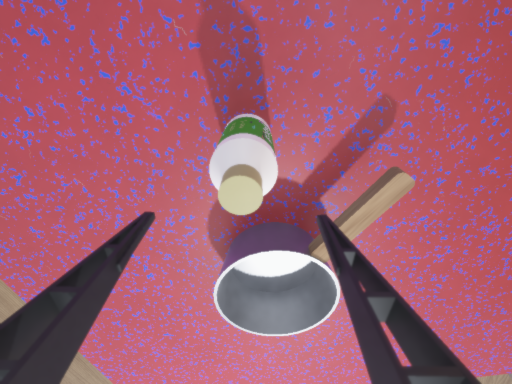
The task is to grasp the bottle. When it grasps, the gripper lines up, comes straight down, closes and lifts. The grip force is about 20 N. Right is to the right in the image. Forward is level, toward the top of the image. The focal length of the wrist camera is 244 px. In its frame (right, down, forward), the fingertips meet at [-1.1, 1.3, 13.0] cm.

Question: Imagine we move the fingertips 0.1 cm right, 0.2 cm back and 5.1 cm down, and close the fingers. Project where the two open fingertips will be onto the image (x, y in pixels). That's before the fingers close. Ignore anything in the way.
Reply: [183, 177] and [303, 179]

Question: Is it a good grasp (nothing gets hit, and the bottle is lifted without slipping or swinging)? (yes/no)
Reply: yes

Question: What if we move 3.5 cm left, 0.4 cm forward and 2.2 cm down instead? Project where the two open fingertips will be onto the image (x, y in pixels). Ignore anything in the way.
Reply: [108, 188] and [251, 190]

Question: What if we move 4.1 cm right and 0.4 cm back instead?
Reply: [232, 221] and [391, 224]
